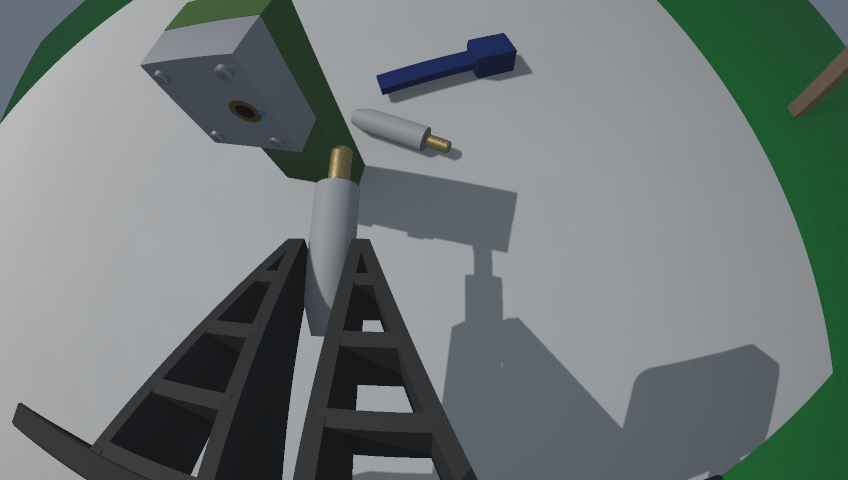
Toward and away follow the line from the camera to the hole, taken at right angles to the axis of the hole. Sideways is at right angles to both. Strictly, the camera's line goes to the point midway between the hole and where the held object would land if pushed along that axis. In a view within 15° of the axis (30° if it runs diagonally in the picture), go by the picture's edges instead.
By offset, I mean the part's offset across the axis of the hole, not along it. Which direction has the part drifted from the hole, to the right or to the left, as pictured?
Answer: It has drifted to the right.

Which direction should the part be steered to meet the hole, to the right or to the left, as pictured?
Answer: It should be steered to the left.

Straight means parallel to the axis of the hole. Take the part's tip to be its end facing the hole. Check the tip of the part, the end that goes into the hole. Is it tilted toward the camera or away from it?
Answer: Away from it

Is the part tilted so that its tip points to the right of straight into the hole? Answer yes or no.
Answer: no
